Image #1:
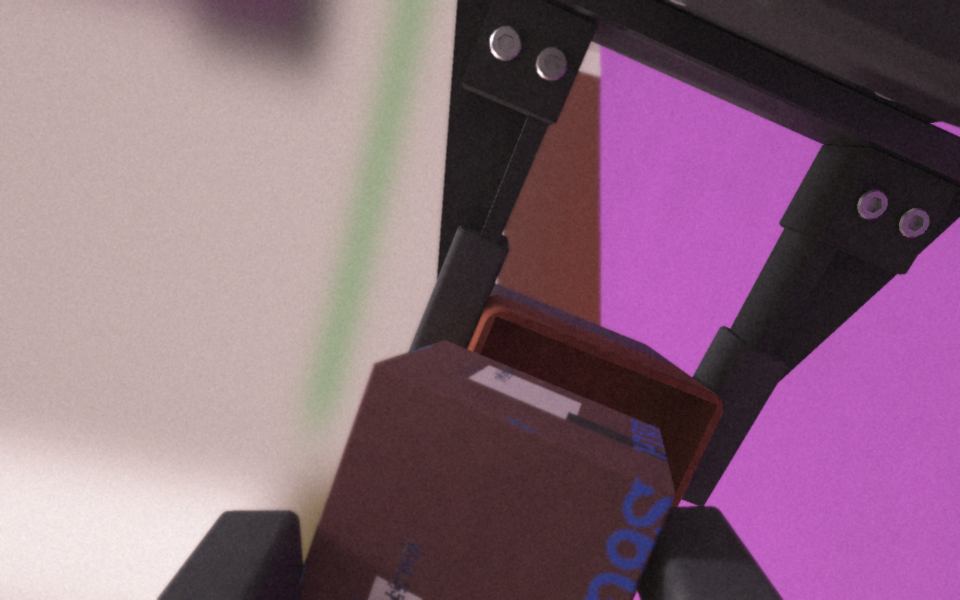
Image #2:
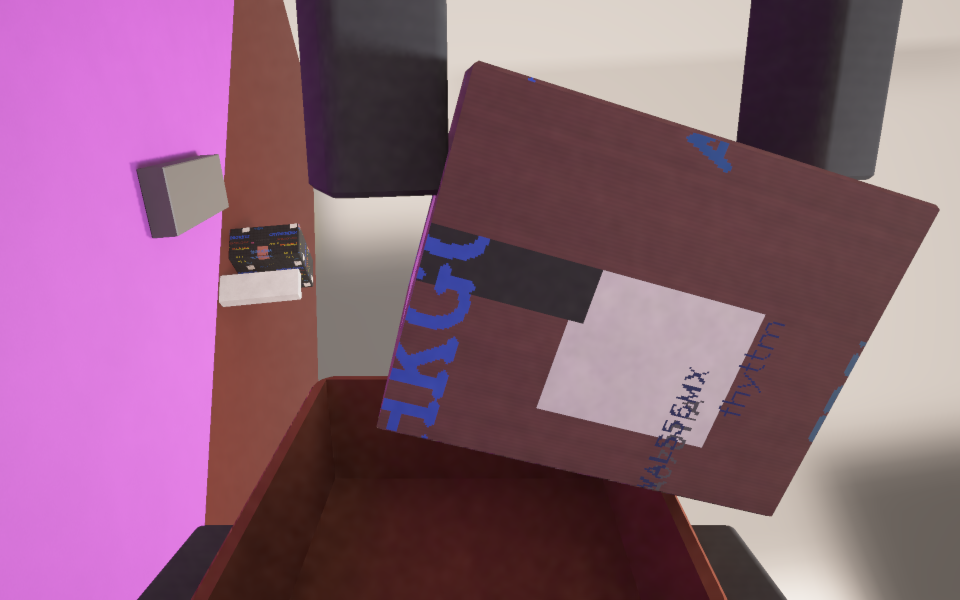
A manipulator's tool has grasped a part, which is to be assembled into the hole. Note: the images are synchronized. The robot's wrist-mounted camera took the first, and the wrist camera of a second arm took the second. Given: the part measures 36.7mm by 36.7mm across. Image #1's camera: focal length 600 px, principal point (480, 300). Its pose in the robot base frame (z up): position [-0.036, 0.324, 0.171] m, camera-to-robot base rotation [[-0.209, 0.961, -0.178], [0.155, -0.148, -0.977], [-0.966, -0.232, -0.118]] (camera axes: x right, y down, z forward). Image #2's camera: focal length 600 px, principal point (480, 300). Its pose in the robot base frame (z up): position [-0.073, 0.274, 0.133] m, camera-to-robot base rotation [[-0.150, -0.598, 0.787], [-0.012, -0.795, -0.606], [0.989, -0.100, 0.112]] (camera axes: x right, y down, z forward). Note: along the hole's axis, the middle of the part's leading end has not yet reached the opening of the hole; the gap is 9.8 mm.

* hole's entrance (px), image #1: (560, 469)
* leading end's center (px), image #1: (508, 485)
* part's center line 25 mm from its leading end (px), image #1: (470, 551)
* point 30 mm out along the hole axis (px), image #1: (596, 565)
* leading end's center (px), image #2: (550, 378)
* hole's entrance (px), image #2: (464, 462)
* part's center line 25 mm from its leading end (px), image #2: (627, 168)
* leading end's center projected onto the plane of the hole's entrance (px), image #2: (547, 451)
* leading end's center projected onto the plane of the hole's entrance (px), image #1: (504, 460)

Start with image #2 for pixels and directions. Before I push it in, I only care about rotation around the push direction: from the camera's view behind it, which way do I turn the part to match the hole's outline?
Clockwise

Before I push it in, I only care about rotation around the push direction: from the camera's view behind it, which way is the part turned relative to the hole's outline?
Counterclockwise

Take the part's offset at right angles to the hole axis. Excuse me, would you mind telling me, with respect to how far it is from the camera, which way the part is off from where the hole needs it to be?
Too far from the camera

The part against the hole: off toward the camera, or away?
away

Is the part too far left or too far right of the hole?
right

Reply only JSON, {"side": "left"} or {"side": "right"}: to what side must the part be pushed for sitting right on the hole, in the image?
{"side": "left"}

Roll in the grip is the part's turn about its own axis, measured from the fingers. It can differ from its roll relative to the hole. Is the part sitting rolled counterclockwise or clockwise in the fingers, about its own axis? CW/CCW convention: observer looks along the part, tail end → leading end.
clockwise

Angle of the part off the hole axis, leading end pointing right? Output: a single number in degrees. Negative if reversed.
-16

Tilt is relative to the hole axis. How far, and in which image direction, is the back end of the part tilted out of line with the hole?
16° to the right

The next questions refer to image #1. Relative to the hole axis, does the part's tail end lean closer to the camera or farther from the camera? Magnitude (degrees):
closer, 10 deg
